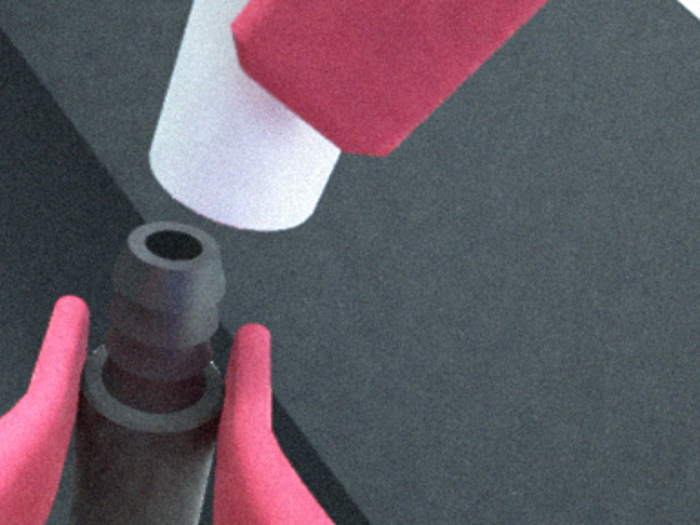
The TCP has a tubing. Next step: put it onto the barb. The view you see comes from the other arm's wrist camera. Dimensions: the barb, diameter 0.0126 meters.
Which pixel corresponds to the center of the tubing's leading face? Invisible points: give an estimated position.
(232,178)
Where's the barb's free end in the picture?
(174,245)
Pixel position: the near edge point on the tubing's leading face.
(224,225)
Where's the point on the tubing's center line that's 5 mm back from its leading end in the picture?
(248,136)
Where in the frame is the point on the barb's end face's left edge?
(128,237)
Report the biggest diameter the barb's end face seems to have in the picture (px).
92 px
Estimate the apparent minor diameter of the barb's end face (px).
47 px
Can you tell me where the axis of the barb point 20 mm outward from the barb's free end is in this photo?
(201,61)
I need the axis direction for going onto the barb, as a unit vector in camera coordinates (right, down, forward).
[-0.11, 0.80, 0.59]
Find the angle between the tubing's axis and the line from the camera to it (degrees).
59.9°
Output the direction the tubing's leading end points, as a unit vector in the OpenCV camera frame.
[-0.24, 0.71, 0.66]
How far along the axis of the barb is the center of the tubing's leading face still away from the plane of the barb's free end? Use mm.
8.3 mm
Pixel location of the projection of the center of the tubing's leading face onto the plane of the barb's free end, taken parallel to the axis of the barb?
(219,248)
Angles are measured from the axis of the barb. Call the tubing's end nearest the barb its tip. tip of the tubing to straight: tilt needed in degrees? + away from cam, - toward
-5.0°
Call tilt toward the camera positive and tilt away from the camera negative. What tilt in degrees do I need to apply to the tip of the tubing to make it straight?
+5.0°
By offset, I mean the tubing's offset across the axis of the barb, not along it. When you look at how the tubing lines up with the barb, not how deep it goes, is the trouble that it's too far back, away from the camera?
Yes
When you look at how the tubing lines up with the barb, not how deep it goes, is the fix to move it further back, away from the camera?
No
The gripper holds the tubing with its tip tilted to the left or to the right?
The tip is tilted to the left.
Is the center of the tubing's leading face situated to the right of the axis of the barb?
yes
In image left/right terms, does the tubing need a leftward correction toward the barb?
Yes
